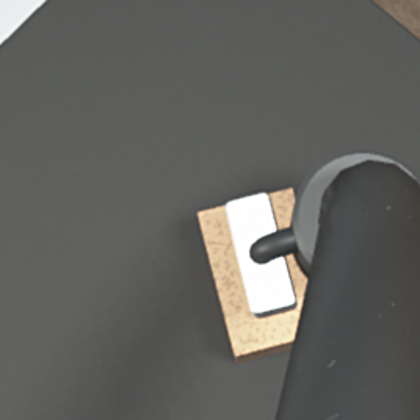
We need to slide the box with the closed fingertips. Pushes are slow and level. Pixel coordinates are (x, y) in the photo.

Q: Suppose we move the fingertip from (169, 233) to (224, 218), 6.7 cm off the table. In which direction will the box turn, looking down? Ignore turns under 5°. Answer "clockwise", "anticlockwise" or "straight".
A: clockwise
